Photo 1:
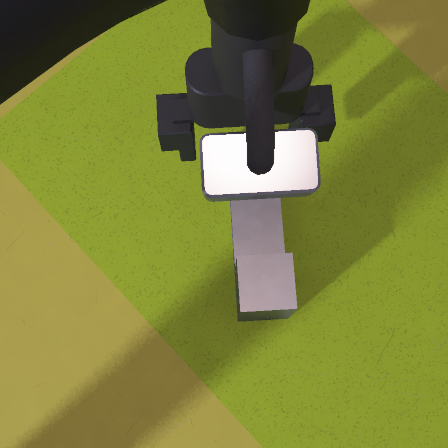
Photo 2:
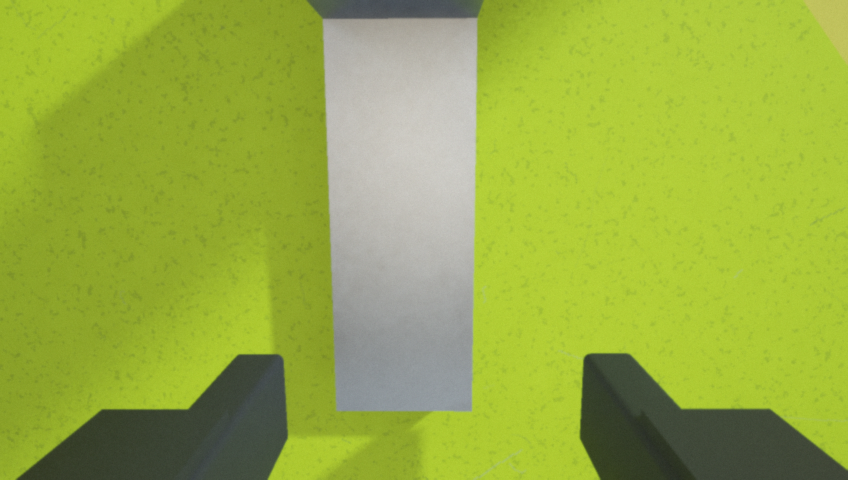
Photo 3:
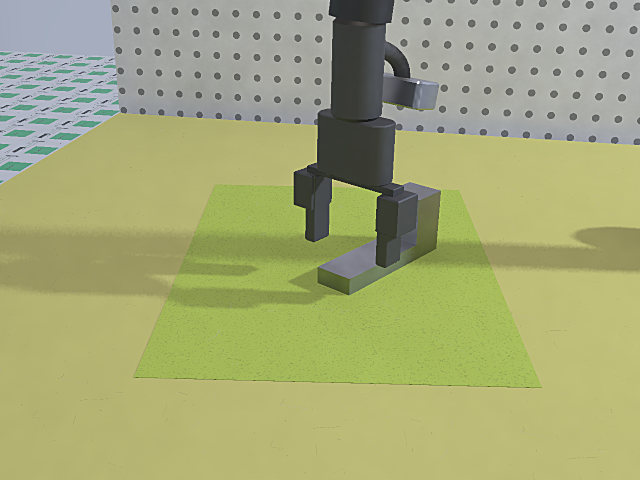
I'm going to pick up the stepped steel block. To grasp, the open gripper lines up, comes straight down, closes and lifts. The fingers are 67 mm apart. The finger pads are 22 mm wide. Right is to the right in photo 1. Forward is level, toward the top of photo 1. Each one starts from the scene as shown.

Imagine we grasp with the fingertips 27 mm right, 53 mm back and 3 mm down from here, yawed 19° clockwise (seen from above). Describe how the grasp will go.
The fingers miss it, and close on air.

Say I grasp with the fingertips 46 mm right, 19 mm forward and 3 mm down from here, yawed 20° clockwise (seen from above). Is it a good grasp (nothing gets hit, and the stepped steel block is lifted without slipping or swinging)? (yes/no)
no
